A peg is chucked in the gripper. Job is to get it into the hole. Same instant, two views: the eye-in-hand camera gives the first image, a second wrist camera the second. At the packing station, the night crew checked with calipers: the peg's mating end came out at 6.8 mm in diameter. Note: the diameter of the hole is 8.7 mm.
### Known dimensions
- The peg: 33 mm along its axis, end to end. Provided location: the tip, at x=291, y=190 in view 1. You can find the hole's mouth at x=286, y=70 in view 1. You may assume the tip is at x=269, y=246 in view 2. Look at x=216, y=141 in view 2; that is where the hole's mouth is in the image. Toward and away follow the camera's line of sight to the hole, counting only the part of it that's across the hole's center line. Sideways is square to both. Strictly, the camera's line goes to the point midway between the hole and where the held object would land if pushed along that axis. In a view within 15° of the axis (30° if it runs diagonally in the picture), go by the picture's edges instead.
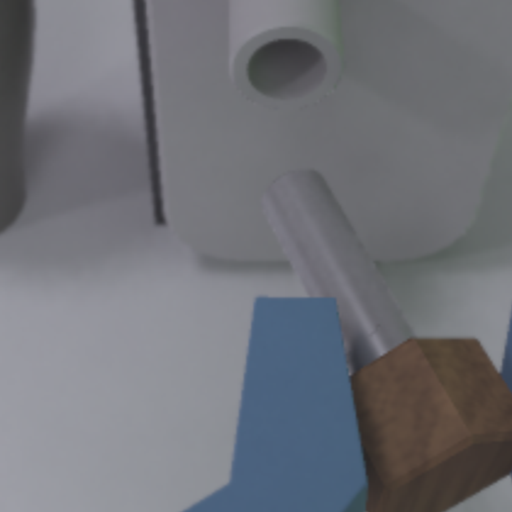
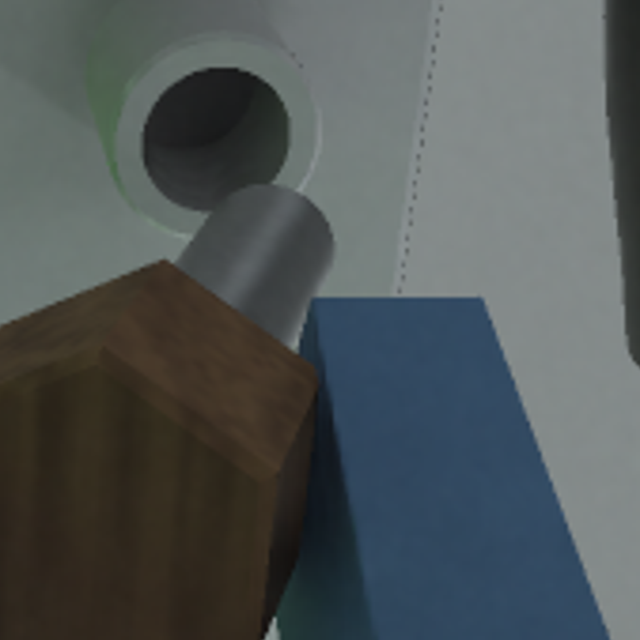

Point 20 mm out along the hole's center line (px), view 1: x=292, y=212
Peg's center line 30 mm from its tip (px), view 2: x=108, y=505
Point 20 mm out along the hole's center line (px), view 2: x=278, y=267
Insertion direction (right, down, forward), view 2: [-0.03, -0.52, 0.86]
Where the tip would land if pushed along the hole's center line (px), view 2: x=216, y=140
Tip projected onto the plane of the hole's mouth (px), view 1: x=286, y=70
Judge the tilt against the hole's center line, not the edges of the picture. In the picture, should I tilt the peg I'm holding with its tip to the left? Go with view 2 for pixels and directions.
Yes
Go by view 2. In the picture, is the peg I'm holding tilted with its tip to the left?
No
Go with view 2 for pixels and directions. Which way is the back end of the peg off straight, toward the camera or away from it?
Toward the camera, by 11.4°.
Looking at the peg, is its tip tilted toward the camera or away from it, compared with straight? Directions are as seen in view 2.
away
